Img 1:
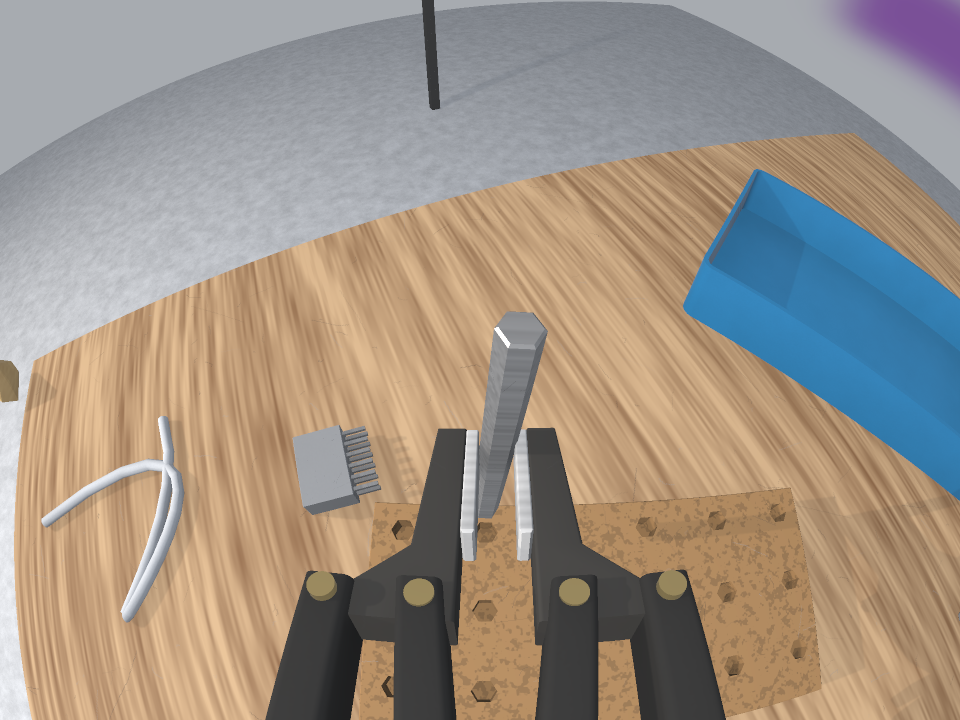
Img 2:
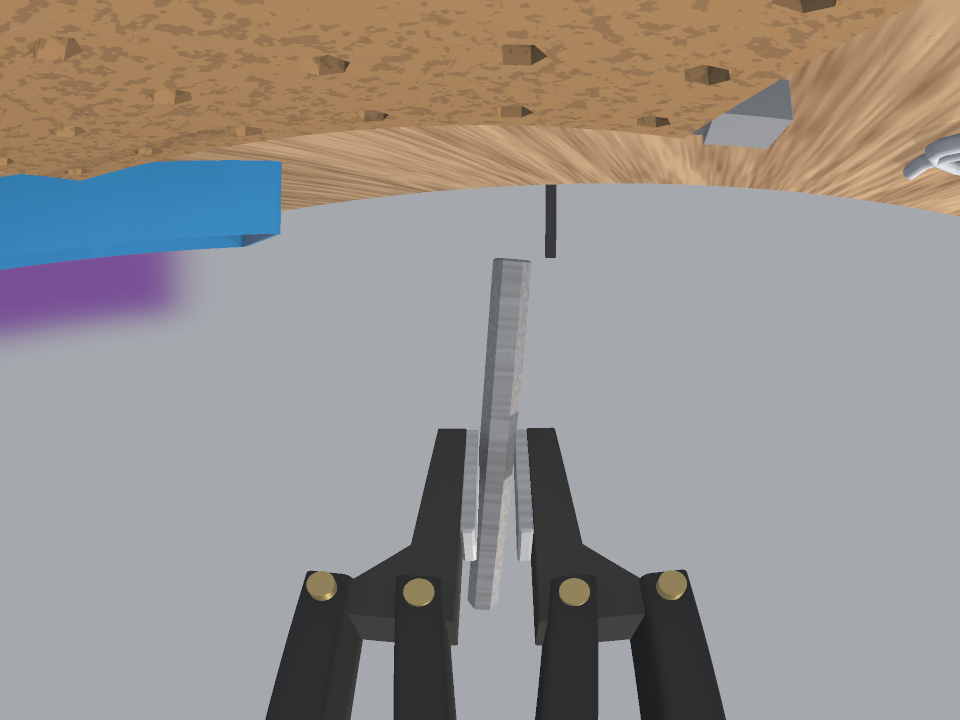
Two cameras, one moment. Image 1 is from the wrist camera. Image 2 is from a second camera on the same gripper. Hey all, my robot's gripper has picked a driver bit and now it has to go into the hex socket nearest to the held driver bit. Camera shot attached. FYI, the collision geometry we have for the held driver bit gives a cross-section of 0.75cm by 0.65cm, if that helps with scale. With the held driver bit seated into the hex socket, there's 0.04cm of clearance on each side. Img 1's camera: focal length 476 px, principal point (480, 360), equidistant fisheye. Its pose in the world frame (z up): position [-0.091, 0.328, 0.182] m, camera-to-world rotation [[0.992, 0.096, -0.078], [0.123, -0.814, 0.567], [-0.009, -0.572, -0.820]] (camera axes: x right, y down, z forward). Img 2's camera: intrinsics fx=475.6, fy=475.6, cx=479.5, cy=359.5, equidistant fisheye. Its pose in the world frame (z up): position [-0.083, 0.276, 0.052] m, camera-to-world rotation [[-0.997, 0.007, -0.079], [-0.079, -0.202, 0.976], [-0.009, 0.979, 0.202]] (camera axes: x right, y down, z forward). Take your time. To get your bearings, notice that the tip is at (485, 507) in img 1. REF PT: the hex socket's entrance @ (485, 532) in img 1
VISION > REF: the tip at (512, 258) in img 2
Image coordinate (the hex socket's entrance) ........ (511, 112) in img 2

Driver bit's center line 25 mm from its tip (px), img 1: (491, 477)
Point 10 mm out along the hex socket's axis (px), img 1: (485, 524)
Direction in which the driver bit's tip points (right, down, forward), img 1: [-0.05, 0.57, 0.82]
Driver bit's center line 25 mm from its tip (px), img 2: (502, 384)
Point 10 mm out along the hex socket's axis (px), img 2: (511, 159)
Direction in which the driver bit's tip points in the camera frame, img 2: [0.07, -0.98, -0.20]
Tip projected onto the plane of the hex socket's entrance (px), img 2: (513, 111)
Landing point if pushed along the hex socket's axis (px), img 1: (484, 532)
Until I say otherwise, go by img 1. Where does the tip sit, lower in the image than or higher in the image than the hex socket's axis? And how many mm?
0.2 mm lower
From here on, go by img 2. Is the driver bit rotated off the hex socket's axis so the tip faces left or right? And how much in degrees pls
3 deg right
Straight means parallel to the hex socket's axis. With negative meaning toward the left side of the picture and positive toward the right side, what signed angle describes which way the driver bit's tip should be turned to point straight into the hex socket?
-3°
